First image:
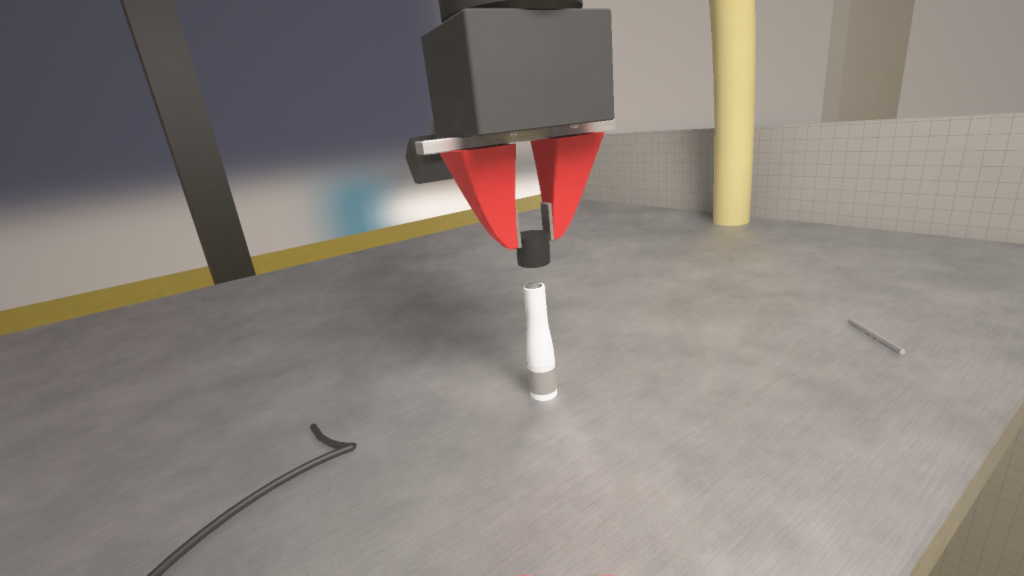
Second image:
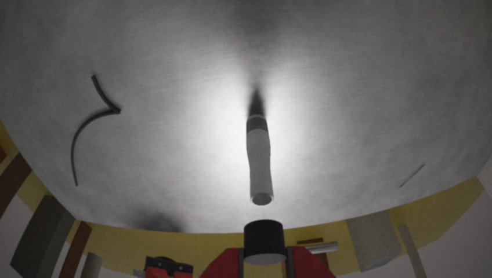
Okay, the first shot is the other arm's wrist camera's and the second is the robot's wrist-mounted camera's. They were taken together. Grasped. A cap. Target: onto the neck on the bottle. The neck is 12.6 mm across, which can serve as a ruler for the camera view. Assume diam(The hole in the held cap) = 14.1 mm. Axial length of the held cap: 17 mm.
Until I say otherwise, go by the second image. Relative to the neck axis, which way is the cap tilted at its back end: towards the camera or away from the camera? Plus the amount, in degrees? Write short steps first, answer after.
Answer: Leading end at (263, 227)
10 mm back along its center line: (264, 246)
If it were straight, that would be at (264, 246)
The difference has a component of 0.3 px away from the camera
At about 0.78 px/mm, that's 0.3 / 0.78 = 0.4 mm
Its back end leans asin(0.4 / 10) = 2° that way, so its leading end points towards the camera
=> Away, 2°
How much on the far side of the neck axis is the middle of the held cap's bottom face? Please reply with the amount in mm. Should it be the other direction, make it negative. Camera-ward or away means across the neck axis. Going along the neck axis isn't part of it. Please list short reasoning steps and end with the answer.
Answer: The second image: leading end at (263, 227), neck at (262, 200)
The first image: leading end at (534, 262), neck at (533, 286)
Let g be the gap along the axis, d the offset away from the second image's camera, and s the offset to the right in the second image
s ≈ -0.2 mm
In the second image it looks 13.8 mm out along the axis: 0.82 g + 0.58 d = 13.8
In the first image it looks 13.3 mm out along the axis: 0.94 g - 0.28 d + 0.19 s = 13.3
Solving: g = 15.0 mm, d = 2.6 mm
=> +2.6
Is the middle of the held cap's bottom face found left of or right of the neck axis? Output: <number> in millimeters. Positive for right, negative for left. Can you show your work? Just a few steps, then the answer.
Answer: Leading end at (263, 227), neck at (262, 200)
Gap along the axis ≈ 15.0 mm
Pushed straight on, it lands at (261, 203)
Its miss has a component of 0.4 px left
Scale that way ≈ 1.9 px/mm
Offset = 0.4 / 1.9 = 0.2 mm
=> -0.2
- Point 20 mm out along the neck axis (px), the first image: (530, 253)
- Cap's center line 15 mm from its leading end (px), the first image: (532, 237)
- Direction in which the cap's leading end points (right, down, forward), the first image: [0.08, 0.93, 0.37]
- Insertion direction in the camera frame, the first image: [0.10, 0.94, 0.34]
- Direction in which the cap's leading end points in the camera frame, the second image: [0.00, -0.63, 0.77]
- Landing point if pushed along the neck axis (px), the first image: (536, 287)
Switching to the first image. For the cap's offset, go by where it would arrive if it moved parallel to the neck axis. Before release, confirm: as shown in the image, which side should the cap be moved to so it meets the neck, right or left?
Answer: Left
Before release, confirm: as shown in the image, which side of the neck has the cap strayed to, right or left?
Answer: Right
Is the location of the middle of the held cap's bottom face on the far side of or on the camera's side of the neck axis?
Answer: Camera's side
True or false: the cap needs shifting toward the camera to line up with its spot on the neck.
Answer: False
